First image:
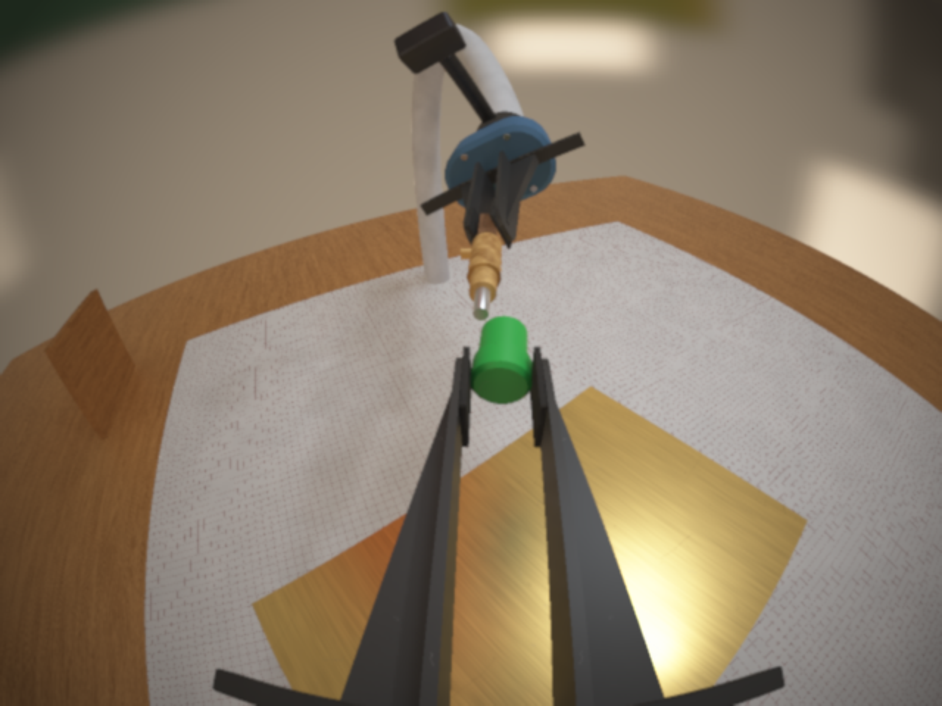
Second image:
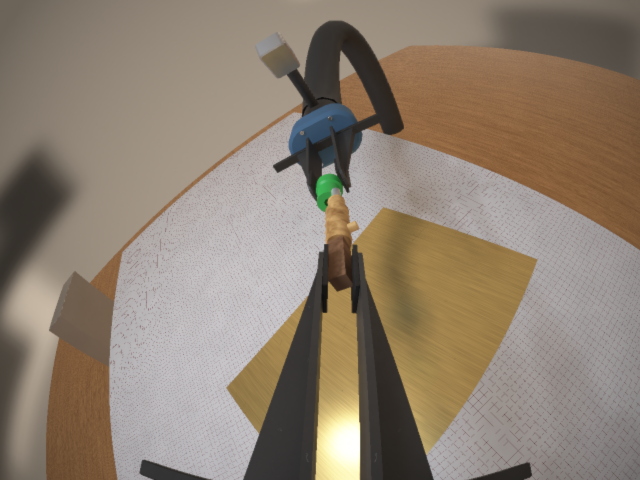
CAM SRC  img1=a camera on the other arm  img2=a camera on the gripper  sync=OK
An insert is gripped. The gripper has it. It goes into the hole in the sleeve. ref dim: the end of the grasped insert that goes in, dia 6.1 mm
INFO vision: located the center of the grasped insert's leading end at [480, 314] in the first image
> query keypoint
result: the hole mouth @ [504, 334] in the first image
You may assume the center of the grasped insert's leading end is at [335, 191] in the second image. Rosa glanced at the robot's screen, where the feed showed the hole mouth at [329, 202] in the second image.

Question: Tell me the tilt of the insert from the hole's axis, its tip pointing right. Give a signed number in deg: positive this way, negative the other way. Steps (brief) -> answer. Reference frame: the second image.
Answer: Tip at [335, 191]
50 mm back along its center line: [338, 238]
If it were straight, that would be at [335, 239]
The difference has a component of 3.2 px right
At about 1.87 px/mm, that's 3.2 / 1.87 = 1.7 mm
Its back end leans asin(1.7 / 50) = 2° that way, so its tip points left
Final answer: -2
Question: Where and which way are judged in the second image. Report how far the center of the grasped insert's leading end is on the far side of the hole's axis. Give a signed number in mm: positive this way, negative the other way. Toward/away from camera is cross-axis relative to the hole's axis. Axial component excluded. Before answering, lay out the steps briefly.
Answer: The second image: tip at [335, 191], hole at [329, 202]
The first image: tip at [480, 314], hole at [504, 334]
Let g be the gap along the axis, d the offset away from the second image's camera, and s the offset to the right in the second image
s ≈ 4.3 mm
In the second image it looks -7.9 mm out along the axis: 0.54 g + 0.84 d - 0.02 s = -7.9
In the first image it looks 6.8 mm out along the axis: 0.64 g - 0.67 d - 0.38 s = 6.8
Solving: g = 2.1 mm, d = -10.6 mm
Final answer: -10.6
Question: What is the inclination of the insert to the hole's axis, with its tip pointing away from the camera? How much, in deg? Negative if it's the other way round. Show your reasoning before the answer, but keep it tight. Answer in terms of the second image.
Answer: If it were straight, the insert would be seen about 31° from end-on
It's seen about 30° from end-on
Its back end leans 31 - 30 = 1° closer to the camera, so its tip points farther from the camera
Final answer: 1
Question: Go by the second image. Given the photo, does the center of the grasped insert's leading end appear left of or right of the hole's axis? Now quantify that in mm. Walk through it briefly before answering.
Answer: Tip at [335, 191], hole at [329, 202]
Gap along the axis ≈ 2.1 mm
Pushed straight in, it lands at [335, 189]
Its miss has a component of 6.3 px right
Scale that way ≈ 1.44 px/mm
Offset = 6.3 / 1.44 = 4.4 mm
Final answer: 4.4 mm right
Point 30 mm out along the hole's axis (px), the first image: [507, 289]
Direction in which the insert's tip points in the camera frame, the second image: [-0.01, -0.64, 0.77]
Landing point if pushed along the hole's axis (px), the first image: [480, 317]
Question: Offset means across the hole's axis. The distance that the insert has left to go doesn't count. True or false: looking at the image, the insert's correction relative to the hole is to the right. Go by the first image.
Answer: True
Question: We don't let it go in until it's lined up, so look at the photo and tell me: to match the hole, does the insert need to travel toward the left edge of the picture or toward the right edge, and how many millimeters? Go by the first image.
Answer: Toward the right edge, 9.4 mm
